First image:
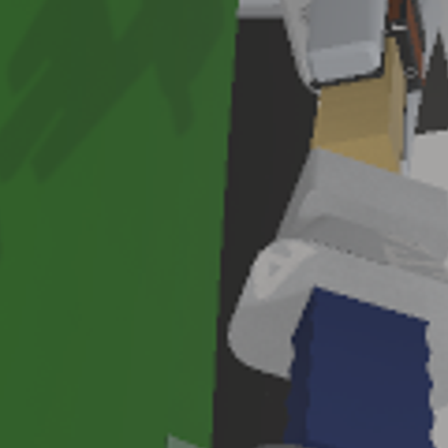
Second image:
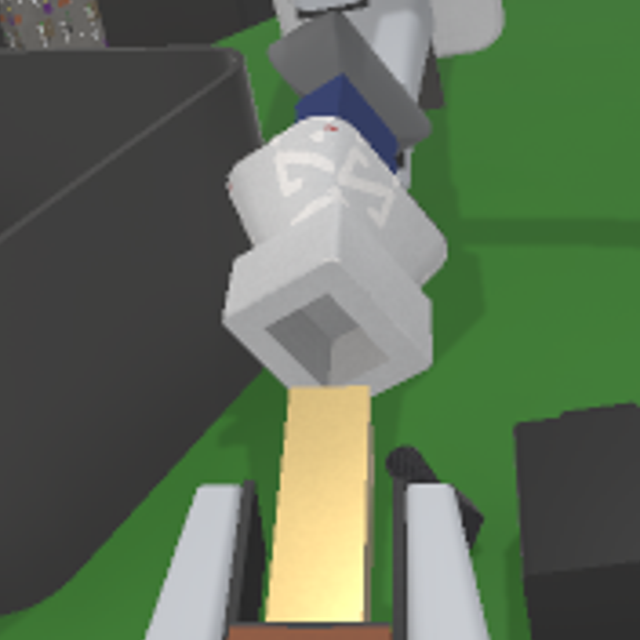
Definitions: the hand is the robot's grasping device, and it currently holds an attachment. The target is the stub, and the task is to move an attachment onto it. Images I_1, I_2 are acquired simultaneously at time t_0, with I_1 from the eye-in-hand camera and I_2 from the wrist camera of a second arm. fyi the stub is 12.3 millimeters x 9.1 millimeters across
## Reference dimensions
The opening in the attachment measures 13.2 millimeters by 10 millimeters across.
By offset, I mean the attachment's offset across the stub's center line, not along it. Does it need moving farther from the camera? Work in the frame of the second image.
Yes.
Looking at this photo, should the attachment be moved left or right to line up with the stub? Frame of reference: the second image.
It should be moved right.
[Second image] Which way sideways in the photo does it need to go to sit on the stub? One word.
right
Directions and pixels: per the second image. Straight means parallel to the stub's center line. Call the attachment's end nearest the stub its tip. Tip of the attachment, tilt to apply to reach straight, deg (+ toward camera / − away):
2°
